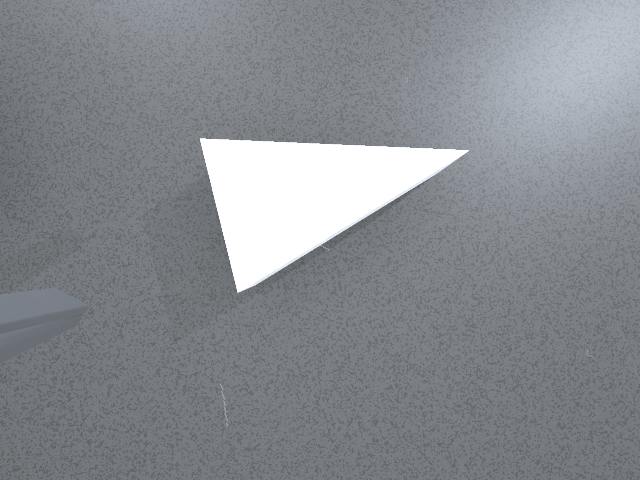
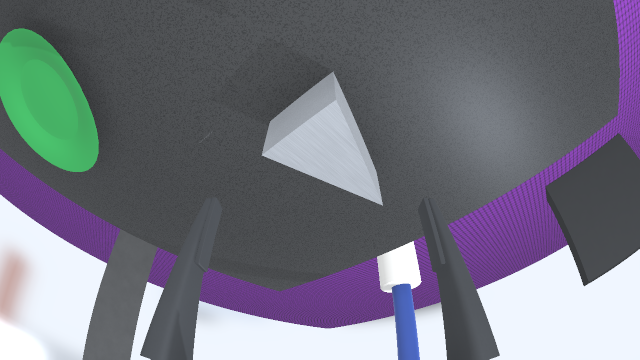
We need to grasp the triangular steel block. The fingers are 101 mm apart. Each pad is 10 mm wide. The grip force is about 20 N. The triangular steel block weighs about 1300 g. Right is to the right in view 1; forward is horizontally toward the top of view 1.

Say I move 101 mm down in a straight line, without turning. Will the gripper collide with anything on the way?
No
